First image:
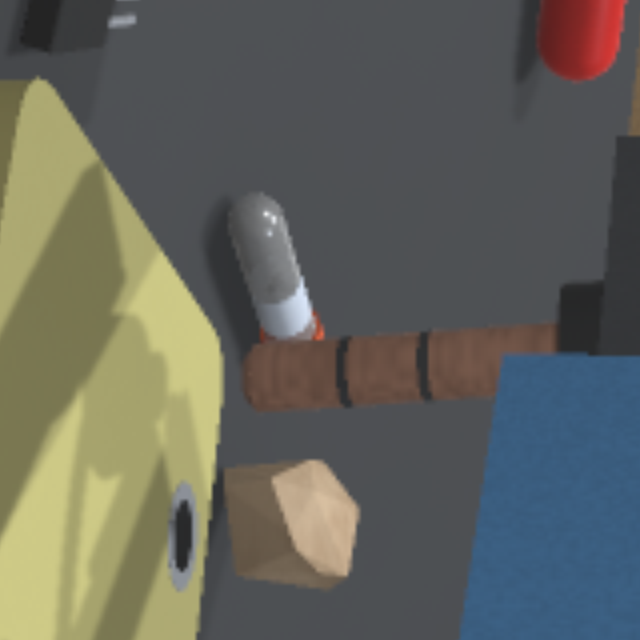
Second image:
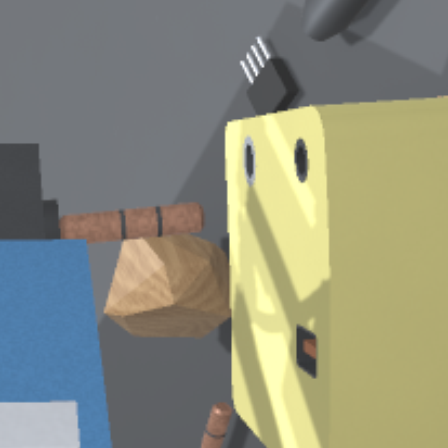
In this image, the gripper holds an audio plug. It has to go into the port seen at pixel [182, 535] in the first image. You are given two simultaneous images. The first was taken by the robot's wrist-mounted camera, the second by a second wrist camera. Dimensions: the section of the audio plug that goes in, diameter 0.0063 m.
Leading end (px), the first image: (248, 378)
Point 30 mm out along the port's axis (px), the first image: (497, 528)
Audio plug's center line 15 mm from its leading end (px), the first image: (407, 367)
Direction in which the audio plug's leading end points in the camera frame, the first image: [-0.99, 0.08, 0.07]
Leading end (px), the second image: (202, 216)
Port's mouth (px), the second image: (249, 160)
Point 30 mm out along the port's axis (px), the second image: (99, 169)
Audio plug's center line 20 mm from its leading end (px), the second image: (108, 226)
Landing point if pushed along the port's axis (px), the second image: (238, 214)
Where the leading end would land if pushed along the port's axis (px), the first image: (165, 381)
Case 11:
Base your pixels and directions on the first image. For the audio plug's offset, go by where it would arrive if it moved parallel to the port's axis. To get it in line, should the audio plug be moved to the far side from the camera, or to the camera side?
To the far side from the camera, 7.0 mm.
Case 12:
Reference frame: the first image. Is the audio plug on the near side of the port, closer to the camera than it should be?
Yes
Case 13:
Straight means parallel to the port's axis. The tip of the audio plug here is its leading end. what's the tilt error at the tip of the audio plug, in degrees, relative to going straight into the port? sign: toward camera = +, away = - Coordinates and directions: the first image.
-2°
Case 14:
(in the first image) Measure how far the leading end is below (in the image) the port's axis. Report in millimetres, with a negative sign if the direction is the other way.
-14.2
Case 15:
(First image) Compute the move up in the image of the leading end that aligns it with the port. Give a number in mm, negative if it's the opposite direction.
-14.2
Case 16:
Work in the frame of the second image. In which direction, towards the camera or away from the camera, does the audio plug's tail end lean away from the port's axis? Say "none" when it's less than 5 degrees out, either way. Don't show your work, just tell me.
none
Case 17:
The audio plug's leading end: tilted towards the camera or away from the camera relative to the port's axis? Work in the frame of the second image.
Towards
